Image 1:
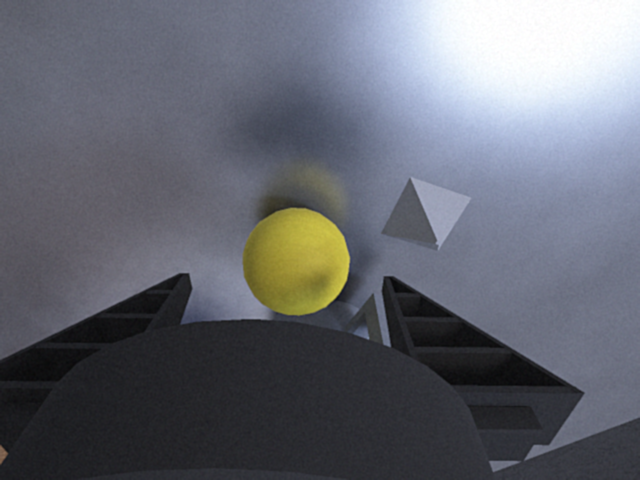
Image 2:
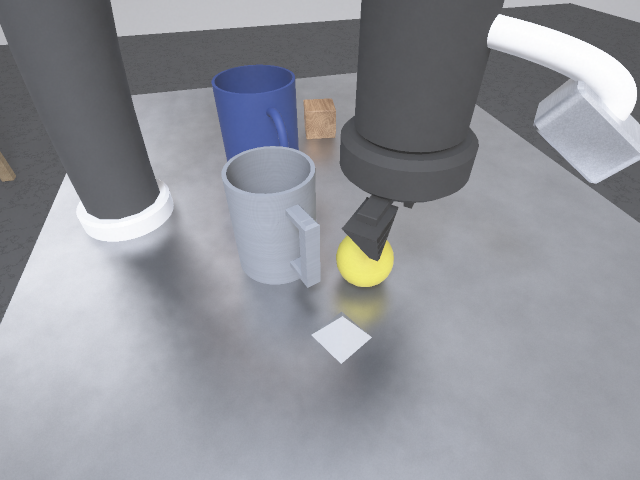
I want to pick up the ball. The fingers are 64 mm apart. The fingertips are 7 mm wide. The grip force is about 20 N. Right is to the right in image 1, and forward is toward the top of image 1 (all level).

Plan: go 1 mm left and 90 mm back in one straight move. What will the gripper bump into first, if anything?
The mug
